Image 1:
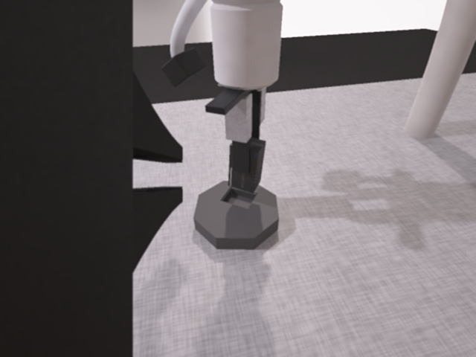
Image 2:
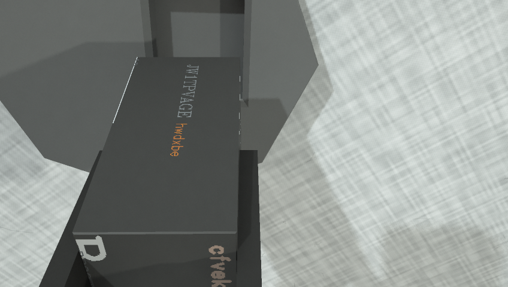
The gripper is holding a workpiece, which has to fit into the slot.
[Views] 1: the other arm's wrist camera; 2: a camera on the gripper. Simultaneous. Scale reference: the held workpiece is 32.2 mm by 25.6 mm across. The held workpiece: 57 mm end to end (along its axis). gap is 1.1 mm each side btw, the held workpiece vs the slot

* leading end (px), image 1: [244, 183]
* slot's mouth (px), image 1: [239, 196]
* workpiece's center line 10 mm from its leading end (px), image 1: [245, 176]
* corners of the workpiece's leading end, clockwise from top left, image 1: [236, 173], [260, 181], [253, 193], [228, 185]
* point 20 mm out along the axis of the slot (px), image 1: [239, 184]
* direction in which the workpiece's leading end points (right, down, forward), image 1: [-0.05, 0.77, 0.63]
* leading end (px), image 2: [193, 109]
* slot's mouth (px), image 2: [197, 50]
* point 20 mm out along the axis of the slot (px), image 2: [191, 80]
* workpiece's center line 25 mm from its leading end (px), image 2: [184, 171]
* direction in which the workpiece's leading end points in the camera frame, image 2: [-0.01, -0.62, 0.78]
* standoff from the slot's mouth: 23 mm
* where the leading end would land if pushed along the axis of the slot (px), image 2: [200, 72]
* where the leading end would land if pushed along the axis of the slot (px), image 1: [244, 197]

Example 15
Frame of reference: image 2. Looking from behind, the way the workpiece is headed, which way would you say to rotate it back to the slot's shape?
Clockwise.

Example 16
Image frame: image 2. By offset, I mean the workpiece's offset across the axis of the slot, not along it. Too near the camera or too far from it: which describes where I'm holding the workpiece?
Too far from it.

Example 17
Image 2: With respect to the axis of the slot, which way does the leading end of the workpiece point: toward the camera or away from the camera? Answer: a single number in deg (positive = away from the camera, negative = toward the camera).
-4

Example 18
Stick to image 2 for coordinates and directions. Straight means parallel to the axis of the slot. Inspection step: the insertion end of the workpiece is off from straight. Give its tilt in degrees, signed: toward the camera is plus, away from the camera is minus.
4°

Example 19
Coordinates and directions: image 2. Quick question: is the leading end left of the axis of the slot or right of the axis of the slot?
right

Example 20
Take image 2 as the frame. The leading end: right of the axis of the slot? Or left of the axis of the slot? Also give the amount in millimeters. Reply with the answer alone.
2 mm right

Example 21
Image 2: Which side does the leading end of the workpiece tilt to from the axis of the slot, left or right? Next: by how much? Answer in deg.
1 deg left

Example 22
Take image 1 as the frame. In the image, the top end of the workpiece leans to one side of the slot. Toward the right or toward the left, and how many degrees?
Toward the right, 4°
